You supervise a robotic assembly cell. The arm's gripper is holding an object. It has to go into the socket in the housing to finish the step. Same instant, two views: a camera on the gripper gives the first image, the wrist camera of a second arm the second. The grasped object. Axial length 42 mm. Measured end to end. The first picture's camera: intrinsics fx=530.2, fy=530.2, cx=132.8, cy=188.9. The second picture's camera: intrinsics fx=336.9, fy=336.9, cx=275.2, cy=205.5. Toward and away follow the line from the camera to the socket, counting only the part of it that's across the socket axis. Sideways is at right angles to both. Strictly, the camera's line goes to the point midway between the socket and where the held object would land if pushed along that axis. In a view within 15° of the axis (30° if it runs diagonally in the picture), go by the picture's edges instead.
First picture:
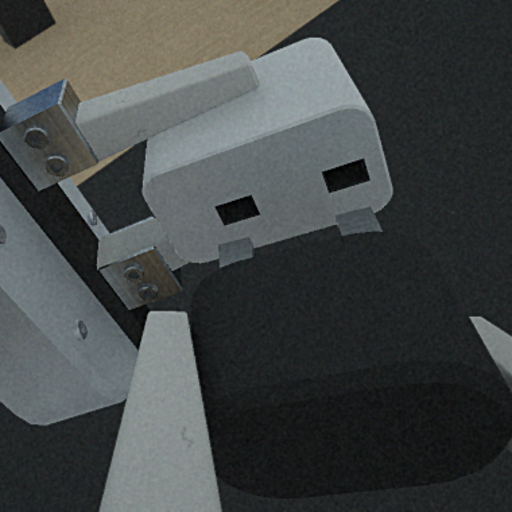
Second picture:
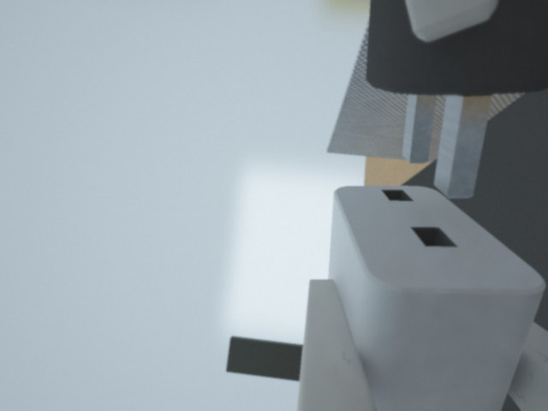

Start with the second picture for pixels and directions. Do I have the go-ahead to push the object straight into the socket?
No. Tilt the object's back end 2.0° right, pivoting on its leading end. Turn it 3.4° counterclockwise, as seen from its back end. Move the object 2 mm left and 1 mm away from the camera. Then push it straight in.
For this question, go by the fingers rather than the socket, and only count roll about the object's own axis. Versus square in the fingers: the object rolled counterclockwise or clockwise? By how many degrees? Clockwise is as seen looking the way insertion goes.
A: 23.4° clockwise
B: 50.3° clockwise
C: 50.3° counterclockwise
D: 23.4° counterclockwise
D
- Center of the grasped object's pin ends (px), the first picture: [293, 232]
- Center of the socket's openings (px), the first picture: [289, 194]
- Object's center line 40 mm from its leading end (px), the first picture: [343, 431]
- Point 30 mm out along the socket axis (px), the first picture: [321, 310]
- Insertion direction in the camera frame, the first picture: [0.08, -0.60, 0.80]
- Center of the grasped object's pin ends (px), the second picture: [430, 174]
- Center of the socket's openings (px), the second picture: [412, 212]
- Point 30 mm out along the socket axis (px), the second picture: [436, 62]
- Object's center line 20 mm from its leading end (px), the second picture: [444, 67]
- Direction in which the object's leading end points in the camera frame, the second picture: [0.04, 0.93, 0.38]
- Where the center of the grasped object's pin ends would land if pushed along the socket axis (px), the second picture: [422, 215]
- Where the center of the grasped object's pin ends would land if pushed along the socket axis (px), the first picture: [285, 202]
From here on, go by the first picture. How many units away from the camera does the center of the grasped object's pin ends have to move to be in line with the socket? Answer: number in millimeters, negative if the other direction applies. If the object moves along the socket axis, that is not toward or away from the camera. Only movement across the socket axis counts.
-2
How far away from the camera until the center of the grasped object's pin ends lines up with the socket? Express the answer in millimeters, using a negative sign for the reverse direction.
-2
